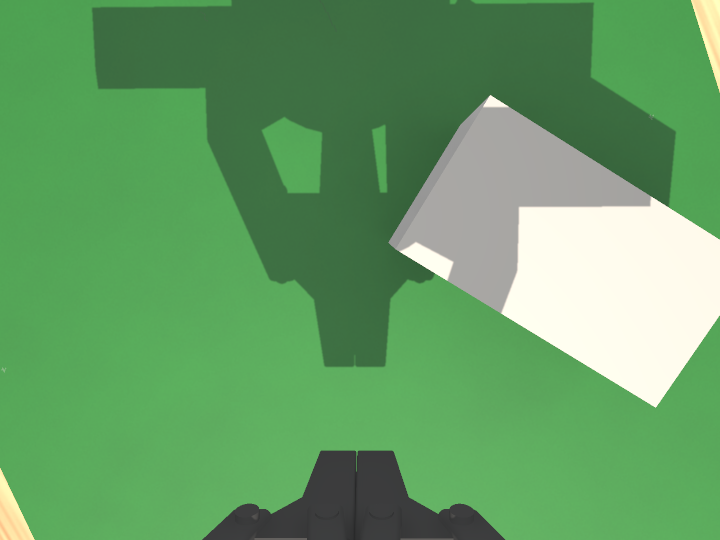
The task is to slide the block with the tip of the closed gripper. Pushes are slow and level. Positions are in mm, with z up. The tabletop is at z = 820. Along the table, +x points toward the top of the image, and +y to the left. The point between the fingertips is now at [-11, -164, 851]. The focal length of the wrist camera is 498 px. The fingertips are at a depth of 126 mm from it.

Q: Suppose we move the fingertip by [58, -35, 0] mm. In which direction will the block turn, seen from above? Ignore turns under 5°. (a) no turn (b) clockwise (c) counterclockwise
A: b

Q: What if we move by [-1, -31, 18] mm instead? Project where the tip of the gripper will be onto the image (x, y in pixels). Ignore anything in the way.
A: [497, 532]

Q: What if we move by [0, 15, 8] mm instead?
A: [295, 499]
